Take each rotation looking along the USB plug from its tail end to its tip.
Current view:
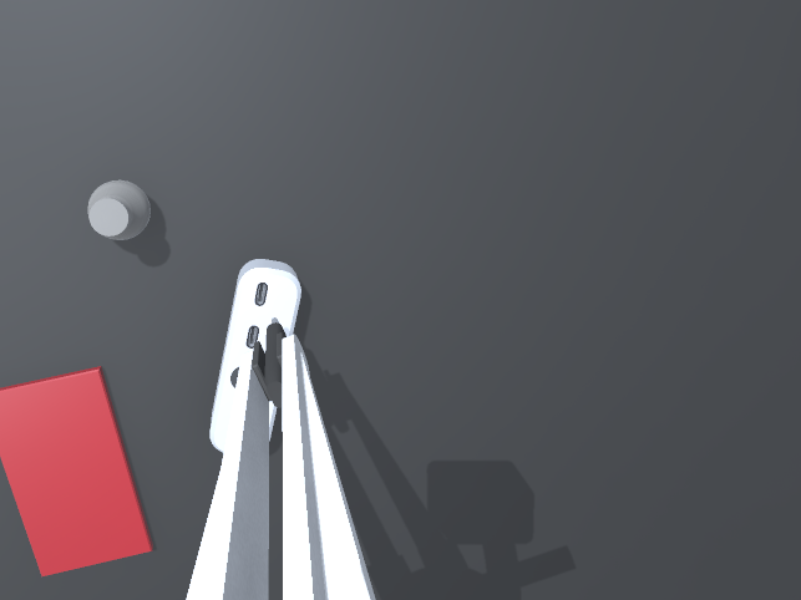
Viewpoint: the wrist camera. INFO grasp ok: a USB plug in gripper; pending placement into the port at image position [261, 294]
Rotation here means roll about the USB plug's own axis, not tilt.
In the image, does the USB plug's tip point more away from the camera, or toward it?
Away
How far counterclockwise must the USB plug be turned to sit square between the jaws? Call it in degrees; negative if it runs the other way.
0.0
